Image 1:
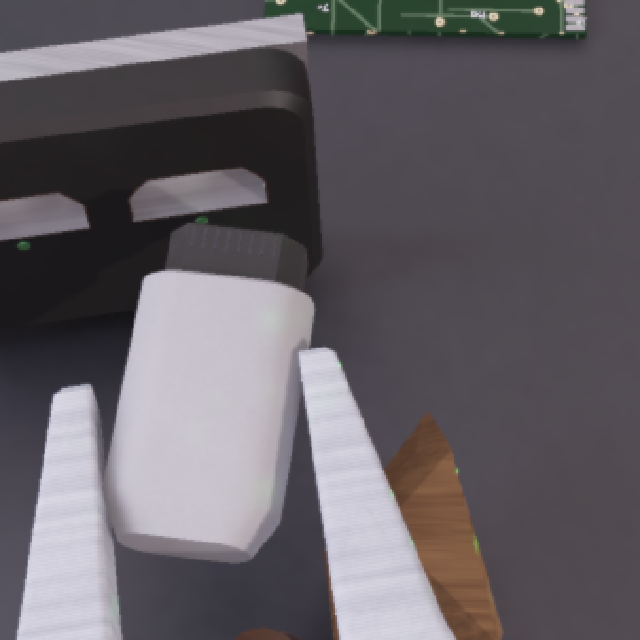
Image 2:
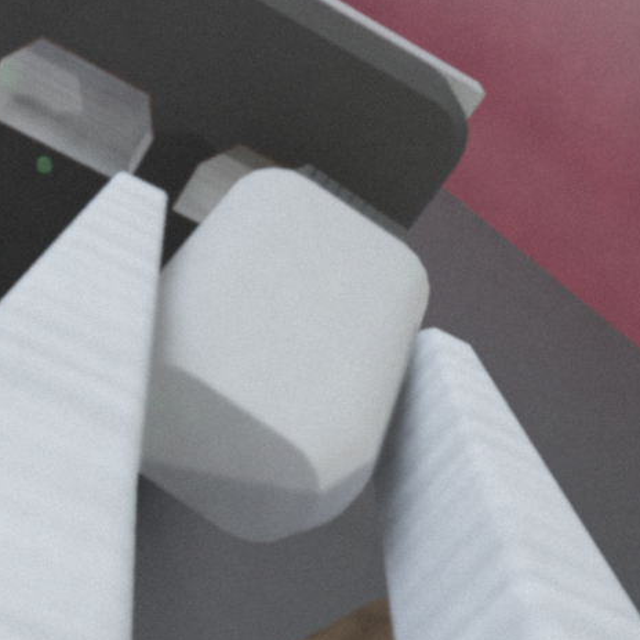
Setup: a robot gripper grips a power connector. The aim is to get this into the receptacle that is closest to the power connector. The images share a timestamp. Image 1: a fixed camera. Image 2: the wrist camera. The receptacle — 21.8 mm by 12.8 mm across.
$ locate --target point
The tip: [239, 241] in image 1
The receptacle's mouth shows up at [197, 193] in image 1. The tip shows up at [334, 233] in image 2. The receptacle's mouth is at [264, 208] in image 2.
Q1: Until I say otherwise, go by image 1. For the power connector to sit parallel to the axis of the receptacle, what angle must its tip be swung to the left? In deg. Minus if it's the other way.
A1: +17
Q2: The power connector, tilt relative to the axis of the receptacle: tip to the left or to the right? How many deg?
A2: Right, 17°
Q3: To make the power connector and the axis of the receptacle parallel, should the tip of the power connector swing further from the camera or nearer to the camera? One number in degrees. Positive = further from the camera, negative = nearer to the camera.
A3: +7
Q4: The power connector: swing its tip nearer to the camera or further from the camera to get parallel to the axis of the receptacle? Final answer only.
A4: Further
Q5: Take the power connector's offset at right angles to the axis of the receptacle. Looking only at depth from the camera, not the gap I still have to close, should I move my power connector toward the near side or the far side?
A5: Toward the far side.
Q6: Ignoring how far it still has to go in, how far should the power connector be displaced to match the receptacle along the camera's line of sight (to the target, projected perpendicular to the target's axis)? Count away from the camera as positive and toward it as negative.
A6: +6.7 mm
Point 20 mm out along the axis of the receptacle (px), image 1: [211, 303]
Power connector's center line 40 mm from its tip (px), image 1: [194, 491]
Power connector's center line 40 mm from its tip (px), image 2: [238, 403]
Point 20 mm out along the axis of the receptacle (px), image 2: [269, 281]
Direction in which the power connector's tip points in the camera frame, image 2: [0.34, -0.44, 0.83]
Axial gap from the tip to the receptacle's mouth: 13.3 mm
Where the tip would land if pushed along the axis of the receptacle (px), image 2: [325, 188]
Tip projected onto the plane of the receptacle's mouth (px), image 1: [229, 168]
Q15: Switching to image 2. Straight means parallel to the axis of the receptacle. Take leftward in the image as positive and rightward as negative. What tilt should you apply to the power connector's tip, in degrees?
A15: 17°
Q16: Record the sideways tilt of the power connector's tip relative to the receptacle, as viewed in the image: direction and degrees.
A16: Right, 17°
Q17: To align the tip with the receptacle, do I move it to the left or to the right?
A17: Left
